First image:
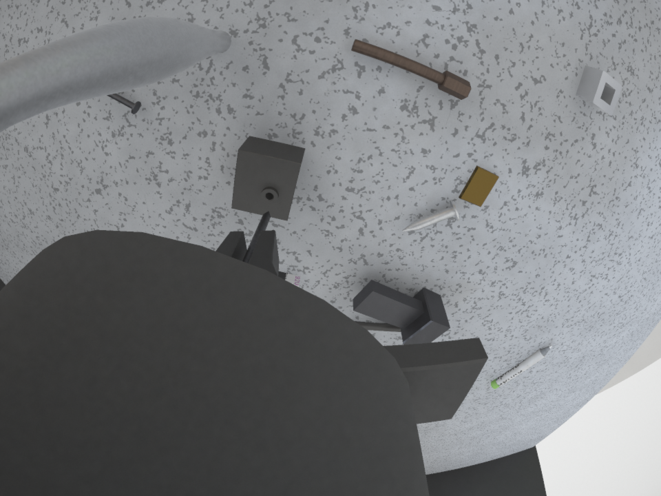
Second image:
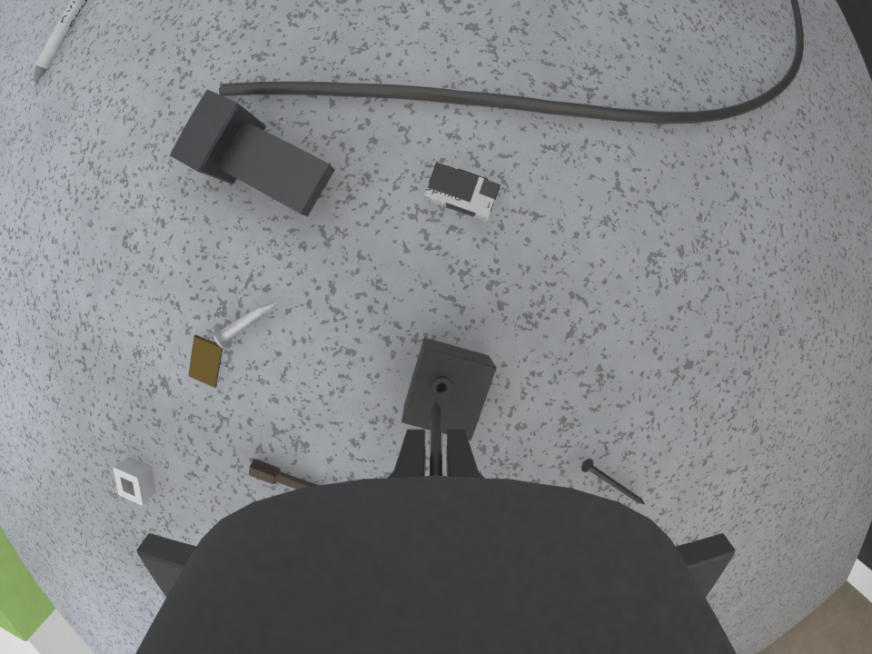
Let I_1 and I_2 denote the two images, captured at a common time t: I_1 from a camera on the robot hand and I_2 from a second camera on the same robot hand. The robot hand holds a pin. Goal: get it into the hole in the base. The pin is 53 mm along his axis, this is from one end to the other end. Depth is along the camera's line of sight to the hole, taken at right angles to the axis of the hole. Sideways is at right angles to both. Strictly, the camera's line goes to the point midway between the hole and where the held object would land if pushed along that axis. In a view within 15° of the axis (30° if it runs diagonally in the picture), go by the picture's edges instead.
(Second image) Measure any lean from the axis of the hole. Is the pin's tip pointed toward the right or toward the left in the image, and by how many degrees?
Toward the right, 1.9°

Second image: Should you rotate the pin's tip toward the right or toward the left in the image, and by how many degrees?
Toward the left, 1.9°

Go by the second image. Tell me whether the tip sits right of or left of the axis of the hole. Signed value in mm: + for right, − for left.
-2.6

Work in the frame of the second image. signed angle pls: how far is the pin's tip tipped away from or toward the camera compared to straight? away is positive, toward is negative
-7.6°

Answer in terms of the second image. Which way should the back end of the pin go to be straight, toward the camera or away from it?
Toward the camera, by 7.6°.
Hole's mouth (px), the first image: (269, 196)
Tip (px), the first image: (268, 211)
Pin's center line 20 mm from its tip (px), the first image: (259, 233)
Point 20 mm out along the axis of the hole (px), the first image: (260, 220)
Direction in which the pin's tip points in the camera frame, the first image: [0.00, -0.52, 0.85]
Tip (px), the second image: (436, 403)
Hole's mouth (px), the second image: (441, 388)
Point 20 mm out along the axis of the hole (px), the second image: (443, 406)
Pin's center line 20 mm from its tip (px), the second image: (436, 433)
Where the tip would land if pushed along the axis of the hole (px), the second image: (435, 390)
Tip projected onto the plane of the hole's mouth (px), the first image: (274, 195)

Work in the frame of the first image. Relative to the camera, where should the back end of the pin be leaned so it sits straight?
Away from the camera

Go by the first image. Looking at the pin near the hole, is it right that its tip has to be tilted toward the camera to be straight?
Yes
